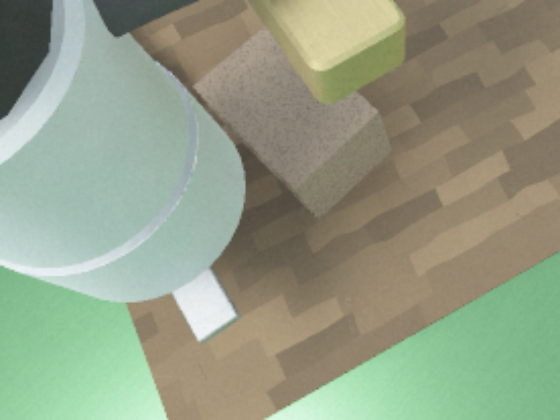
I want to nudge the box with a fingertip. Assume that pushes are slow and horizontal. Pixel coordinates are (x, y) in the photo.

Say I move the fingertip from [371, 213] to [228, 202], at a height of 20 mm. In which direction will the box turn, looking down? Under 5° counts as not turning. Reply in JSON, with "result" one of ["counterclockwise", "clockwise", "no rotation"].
{"result": "clockwise"}
